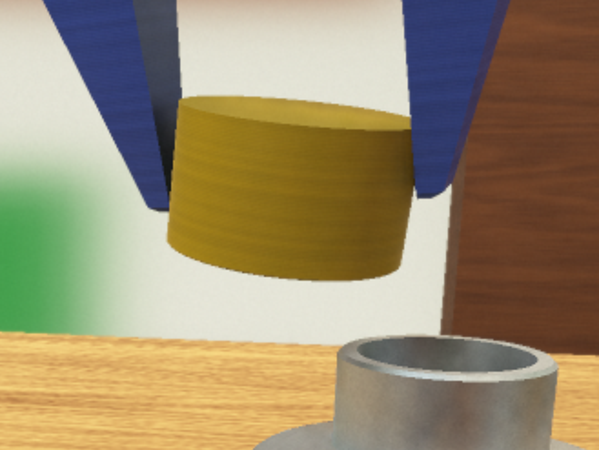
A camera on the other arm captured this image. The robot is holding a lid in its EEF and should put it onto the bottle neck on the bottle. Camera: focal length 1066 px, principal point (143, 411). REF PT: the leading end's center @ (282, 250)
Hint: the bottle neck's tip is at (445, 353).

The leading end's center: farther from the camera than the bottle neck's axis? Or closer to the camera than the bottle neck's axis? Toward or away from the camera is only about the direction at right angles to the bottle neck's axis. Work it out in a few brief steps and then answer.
Leading end at (282, 250), bottle neck at (445, 353)
Gap along the axis ≈ 18.6 mm
Pushed straight on, it lands at (278, 338)
Its miss has a component of 7.2 px farther from the camera
Scale that way ≈ 0.92 px/mm
Offset = 7.2 / 0.92 = 7.8 mm
=> farther

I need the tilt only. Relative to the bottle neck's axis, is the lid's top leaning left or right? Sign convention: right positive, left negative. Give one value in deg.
5

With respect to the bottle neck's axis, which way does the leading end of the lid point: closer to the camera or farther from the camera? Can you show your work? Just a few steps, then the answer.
If it were straight, the lid would be seen about 84° from end-on
It's seen about 77° from end-on
Its top leans 84 - 77 = 7° closer to the camera, so its leading end points farther from the camera
=> farther
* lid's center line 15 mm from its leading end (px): (291, 177)
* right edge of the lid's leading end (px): (400, 264)
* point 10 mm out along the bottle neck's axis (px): (449, 303)
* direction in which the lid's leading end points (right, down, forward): [-0.08, 0.92, 0.37]
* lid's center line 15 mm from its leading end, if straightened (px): (285, 175)
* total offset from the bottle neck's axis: 34.5 mm
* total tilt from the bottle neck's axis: 8°
